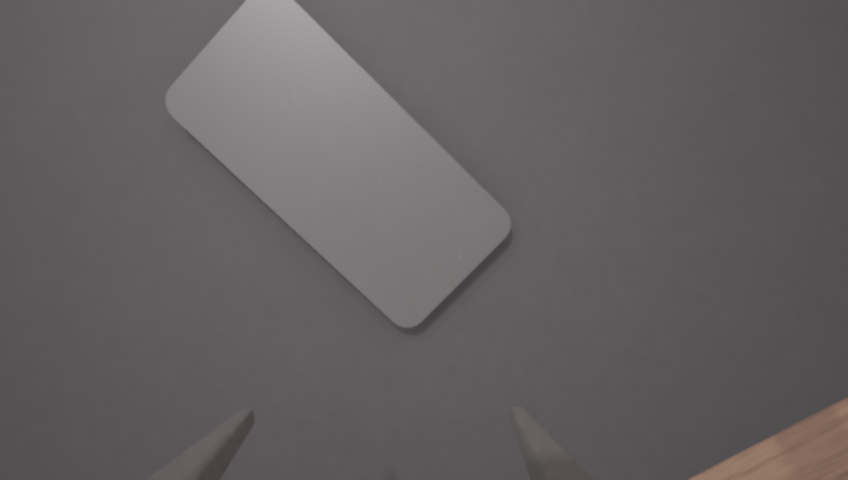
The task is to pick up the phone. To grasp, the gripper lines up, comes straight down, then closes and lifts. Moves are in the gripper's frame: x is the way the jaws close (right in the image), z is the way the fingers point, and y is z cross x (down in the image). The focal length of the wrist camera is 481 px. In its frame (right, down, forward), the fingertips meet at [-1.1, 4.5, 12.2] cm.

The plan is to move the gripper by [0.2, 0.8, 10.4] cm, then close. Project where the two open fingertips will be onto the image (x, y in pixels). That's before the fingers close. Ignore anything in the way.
[335, 324] and [473, 322]

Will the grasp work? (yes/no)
no
